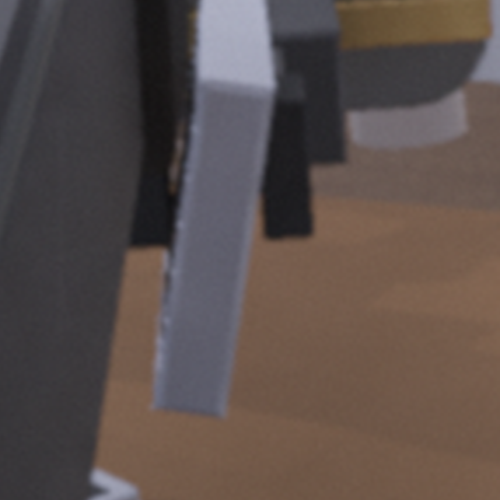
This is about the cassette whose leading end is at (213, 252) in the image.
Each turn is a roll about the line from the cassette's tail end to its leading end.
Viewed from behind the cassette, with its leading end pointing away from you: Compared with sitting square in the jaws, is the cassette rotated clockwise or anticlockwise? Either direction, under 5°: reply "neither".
anticlockwise

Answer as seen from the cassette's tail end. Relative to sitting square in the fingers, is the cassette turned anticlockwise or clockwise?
anticlockwise
